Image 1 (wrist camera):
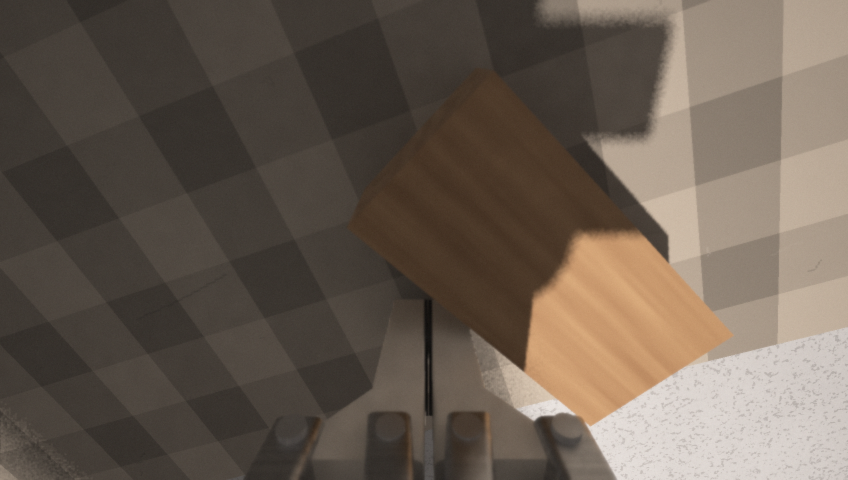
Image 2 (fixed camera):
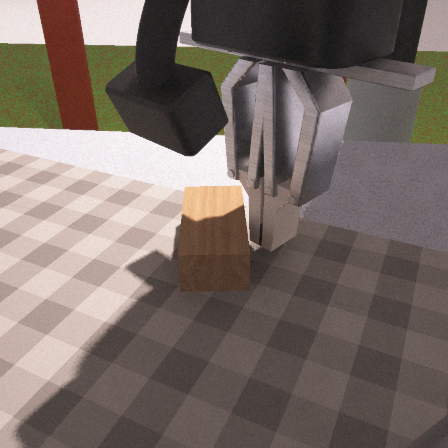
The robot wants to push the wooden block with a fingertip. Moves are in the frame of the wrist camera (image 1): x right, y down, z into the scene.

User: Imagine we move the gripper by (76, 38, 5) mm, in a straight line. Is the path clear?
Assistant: No

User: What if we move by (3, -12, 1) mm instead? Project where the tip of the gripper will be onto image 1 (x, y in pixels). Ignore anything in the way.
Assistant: (439, 289)

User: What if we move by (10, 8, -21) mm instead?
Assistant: (479, 404)
